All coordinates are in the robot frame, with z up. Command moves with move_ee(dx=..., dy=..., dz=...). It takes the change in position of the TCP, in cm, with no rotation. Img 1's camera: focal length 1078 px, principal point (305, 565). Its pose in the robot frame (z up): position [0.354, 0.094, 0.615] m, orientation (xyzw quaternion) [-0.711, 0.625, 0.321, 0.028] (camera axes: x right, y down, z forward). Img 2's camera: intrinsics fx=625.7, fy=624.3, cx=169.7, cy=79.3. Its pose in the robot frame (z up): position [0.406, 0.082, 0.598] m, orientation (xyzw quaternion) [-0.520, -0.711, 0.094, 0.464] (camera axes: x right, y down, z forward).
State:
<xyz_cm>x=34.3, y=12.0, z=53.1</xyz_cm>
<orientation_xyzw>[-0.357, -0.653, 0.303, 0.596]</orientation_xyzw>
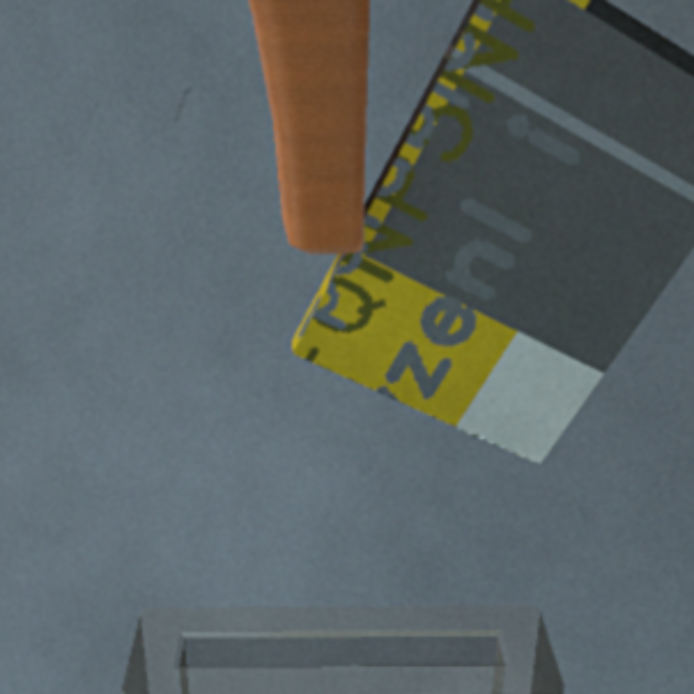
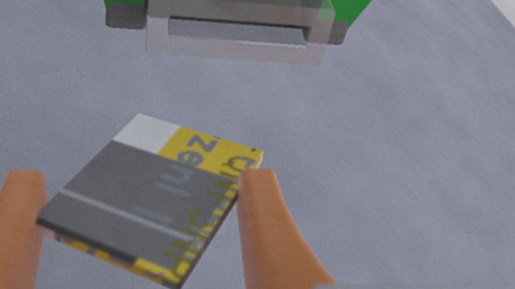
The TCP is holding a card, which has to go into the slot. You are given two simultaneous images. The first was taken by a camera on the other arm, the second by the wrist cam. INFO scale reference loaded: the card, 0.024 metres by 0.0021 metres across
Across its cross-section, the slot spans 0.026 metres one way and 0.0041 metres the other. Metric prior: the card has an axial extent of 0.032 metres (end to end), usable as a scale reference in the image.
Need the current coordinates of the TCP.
x=34.3, y=12.0, z=53.1
